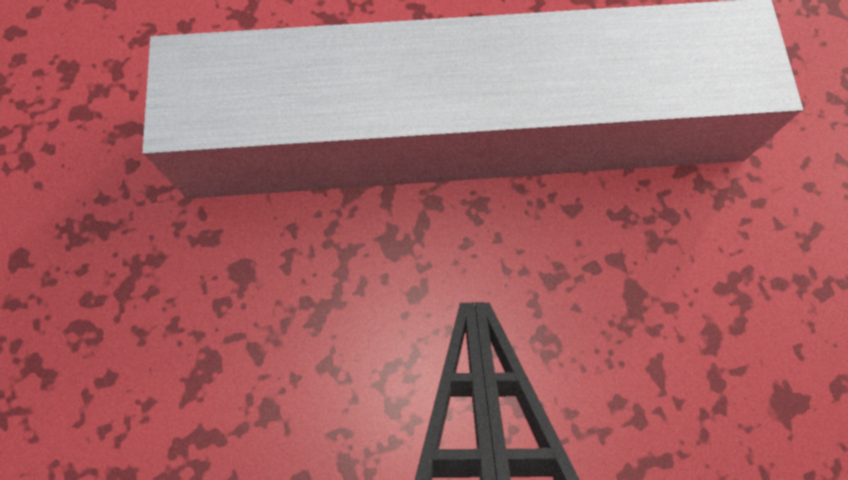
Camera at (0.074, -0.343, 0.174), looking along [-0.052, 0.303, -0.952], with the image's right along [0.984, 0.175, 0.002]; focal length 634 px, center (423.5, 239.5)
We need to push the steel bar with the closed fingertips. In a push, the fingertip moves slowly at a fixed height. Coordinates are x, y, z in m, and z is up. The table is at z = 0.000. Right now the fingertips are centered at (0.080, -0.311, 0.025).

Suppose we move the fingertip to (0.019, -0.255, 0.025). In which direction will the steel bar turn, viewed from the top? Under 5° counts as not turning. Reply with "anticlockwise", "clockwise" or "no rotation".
clockwise

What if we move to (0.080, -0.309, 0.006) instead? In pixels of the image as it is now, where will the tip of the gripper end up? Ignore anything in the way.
(469, 317)
